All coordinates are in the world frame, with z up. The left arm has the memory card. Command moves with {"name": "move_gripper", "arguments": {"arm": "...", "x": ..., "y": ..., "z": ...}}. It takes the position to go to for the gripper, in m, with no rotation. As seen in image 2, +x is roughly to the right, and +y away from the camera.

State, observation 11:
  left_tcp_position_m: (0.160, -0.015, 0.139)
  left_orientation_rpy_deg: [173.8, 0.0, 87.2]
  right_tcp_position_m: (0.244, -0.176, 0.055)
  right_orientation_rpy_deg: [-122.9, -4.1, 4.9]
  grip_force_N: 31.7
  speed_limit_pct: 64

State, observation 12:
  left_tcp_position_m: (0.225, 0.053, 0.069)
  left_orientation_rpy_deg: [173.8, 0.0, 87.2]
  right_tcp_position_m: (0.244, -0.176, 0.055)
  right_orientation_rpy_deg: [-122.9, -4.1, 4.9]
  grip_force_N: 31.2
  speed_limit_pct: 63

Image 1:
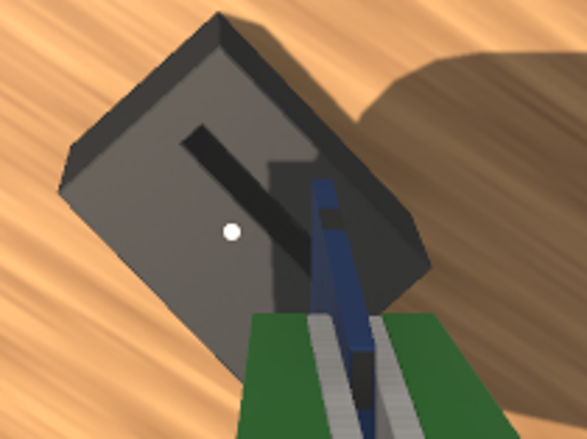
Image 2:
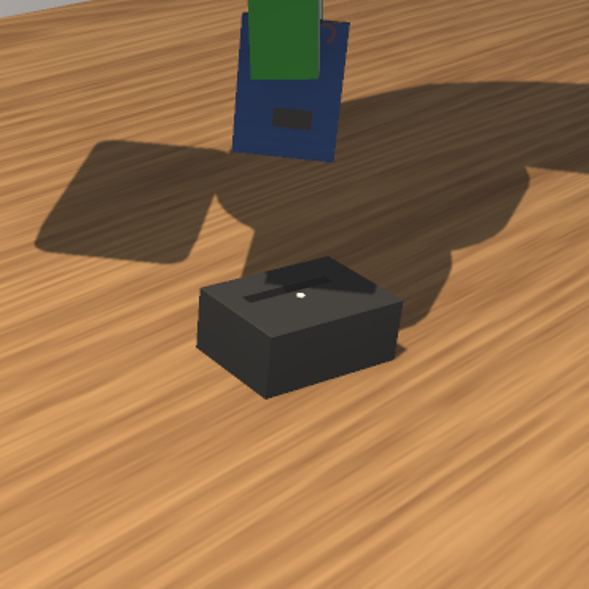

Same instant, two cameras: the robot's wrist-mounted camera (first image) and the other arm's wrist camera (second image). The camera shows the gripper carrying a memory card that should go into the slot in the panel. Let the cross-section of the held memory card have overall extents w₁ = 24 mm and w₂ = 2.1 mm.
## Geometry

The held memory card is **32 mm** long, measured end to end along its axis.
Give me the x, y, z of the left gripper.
(0.225, 0.053, 0.069)
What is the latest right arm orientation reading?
[-122.9, -4.1, 4.9]
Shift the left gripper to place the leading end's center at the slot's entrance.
{"name": "move_gripper", "arguments": {"arm": "left", "x": 0.229, "y": 0.048, "z": 0.038}}
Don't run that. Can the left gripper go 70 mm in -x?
{"name": "move_gripper", "arguments": {"arm": "left", "x": 0.155, "y": 0.053, "z": 0.069}}
